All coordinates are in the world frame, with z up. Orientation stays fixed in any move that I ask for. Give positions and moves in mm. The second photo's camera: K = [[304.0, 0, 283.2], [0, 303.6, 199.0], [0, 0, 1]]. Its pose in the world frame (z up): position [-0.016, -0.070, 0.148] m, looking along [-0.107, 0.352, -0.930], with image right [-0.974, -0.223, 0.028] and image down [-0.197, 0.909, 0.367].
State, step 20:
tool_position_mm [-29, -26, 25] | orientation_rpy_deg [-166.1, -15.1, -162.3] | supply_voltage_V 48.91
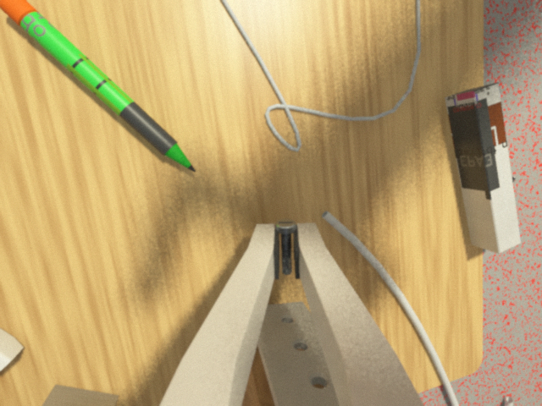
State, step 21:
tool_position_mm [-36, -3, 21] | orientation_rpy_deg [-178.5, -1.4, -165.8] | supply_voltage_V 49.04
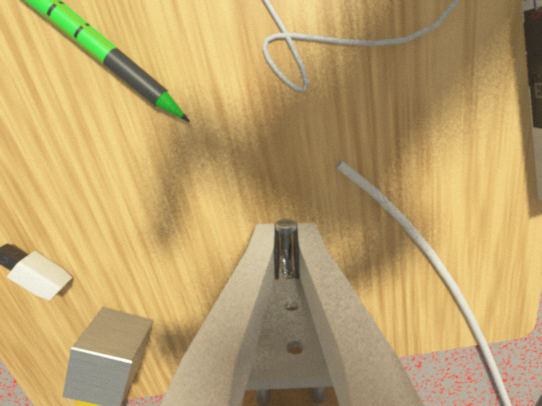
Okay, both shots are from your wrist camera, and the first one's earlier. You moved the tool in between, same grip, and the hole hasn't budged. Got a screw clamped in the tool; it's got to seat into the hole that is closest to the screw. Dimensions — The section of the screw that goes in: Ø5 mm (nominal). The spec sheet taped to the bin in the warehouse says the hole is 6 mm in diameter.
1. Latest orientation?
[-178.5, -1.4, -165.8]
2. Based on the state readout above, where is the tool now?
[-36, -3, 21]
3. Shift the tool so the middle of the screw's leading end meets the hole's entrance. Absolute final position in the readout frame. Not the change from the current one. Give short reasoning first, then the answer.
Now at [-36, -3, 21]
Move by [-1, 1, 0]
x: -36 - 1 = -37
y: -3 + 1 = -2
z: 21 + 0 = 21
=> [-37, -2, 21]
